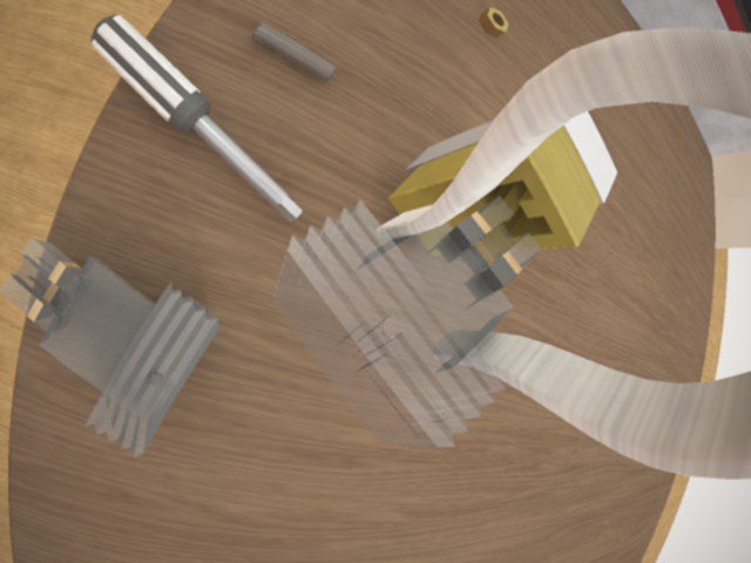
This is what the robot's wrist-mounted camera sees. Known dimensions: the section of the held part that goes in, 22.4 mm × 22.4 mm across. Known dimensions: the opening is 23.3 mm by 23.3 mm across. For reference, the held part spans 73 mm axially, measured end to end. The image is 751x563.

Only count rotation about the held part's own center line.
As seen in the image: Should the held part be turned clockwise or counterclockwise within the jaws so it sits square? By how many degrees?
23° clockwise

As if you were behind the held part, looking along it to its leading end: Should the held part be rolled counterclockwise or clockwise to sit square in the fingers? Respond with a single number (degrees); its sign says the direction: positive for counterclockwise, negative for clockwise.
-23

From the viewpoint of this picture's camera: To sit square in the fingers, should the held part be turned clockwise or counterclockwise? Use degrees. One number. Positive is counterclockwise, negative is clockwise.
-23
